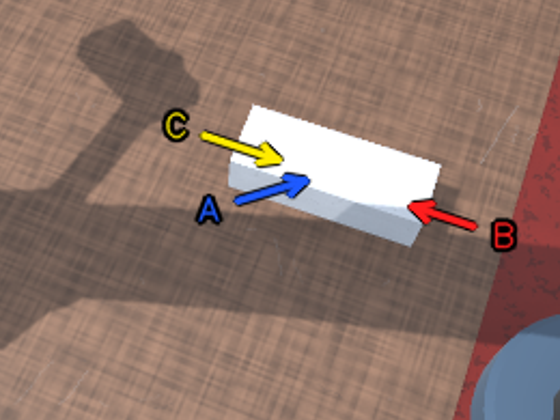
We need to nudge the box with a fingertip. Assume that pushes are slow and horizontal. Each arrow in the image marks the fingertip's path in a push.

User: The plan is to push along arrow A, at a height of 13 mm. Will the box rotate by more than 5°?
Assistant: Yes.
